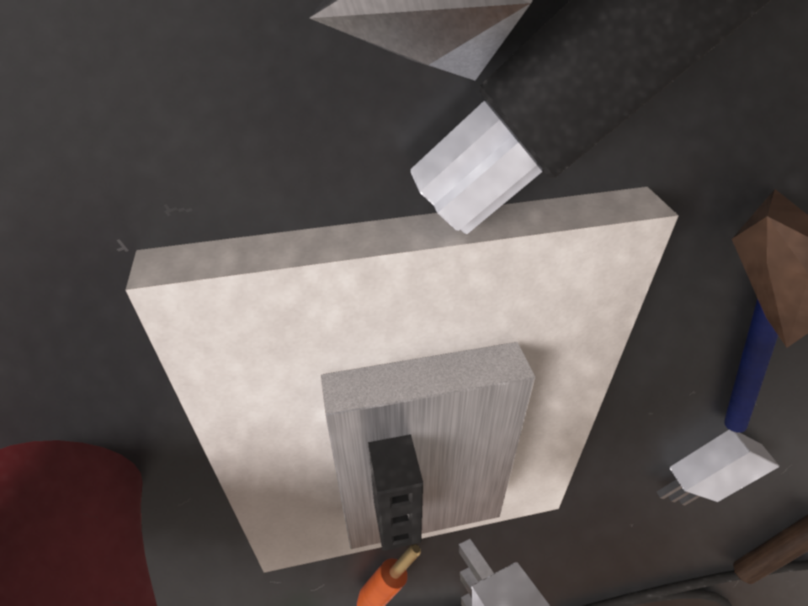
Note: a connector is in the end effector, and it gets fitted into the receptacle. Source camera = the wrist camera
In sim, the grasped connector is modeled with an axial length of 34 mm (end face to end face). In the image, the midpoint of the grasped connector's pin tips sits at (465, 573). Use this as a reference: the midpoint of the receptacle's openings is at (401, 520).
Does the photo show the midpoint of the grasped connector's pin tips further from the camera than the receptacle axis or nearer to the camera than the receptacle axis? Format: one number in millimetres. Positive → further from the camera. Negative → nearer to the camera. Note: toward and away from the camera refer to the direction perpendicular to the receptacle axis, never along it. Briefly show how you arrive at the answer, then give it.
Tip at (465, 573), receptacle at (401, 520)
Gap along the axis ≈ 8.7 mm
Pushed straight in, it lands at (453, 529)
Its miss has a component of 21.8 px further from the camera
Scale that way ≈ 2.17 px/mm
Offset = 21.8 / 2.17 = 10.0 mm
Answer: +10.0

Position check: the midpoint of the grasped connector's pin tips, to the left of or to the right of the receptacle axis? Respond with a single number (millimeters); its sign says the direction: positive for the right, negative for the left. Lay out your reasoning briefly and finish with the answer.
Tip at (465, 573), receptacle at (401, 520)
Gap along the axis ≈ 8.7 mm
Pushed straight in, it lands at (453, 529)
Its miss has a component of 48.0 px to the right
Scale that way ≈ 5.06 px/mm
Offset = 48.0 / 5.06 = 9.5 mm
Answer: +9.5

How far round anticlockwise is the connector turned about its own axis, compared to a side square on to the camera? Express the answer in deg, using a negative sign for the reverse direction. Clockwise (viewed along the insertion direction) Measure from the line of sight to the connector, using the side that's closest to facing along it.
-19

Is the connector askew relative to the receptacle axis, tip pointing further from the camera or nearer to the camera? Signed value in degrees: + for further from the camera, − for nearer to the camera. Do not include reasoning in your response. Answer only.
+13
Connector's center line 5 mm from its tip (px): (479, 595)
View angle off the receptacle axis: 66°
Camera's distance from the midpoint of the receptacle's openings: 10.8 cm
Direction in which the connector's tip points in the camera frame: [-0.43, -0.40, 0.81]
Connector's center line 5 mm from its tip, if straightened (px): (473, 600)
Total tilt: 20°
